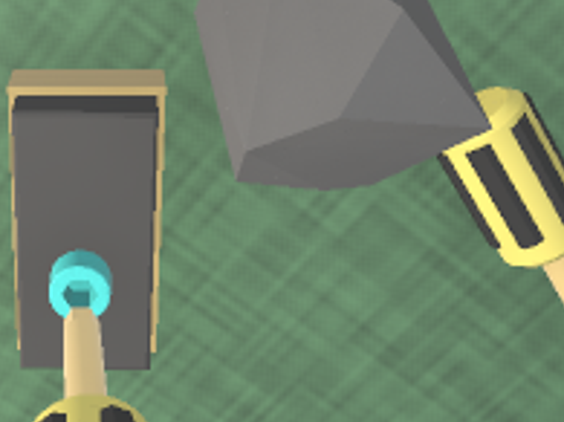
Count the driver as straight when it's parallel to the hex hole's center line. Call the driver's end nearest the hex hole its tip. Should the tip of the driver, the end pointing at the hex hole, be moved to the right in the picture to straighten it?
Yes
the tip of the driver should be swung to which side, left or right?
right
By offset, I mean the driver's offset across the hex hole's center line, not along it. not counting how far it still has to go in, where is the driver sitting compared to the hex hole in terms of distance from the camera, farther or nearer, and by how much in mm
nearer, 3.8 mm
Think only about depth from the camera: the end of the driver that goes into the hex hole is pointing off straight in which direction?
Away from the camera
